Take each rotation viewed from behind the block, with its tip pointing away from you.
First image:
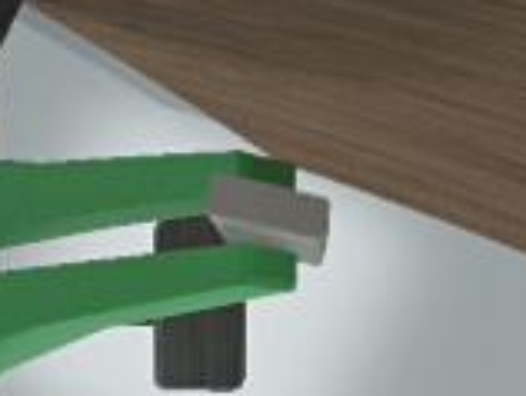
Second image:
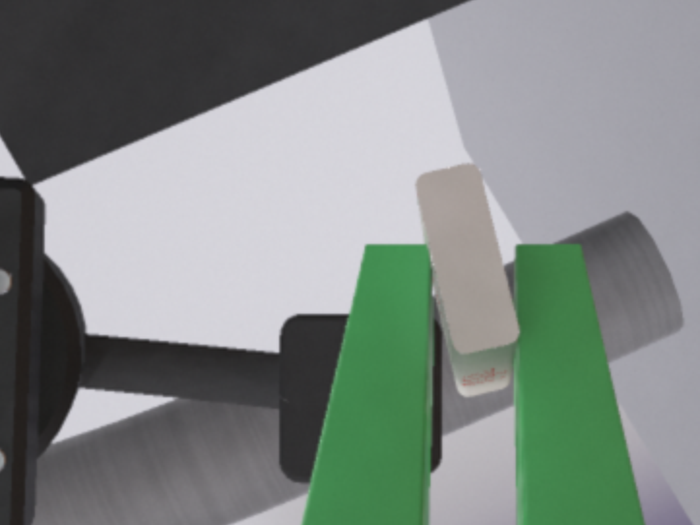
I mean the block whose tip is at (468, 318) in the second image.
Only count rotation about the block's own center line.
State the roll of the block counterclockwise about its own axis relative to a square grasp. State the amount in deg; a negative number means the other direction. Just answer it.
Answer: 13
